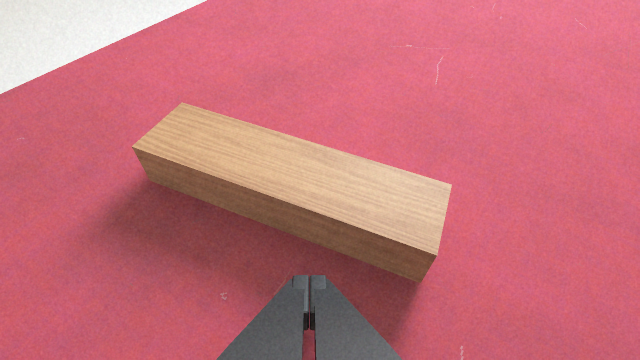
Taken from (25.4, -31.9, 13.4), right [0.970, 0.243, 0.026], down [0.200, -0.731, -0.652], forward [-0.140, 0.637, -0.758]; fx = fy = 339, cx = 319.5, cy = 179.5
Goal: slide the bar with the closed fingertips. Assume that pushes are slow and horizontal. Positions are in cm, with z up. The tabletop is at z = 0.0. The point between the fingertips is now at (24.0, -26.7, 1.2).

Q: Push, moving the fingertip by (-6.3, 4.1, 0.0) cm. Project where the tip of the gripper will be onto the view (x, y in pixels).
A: (204, 172)

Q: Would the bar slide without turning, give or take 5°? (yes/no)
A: no

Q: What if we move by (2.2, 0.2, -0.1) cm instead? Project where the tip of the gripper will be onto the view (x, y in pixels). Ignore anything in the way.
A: (367, 293)

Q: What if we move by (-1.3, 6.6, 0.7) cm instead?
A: (318, 146)

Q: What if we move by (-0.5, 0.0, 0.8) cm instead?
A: (295, 270)

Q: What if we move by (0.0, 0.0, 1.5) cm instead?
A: (309, 264)

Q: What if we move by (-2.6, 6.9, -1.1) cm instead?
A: (295, 162)

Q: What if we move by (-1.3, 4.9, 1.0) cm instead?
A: (309, 166)
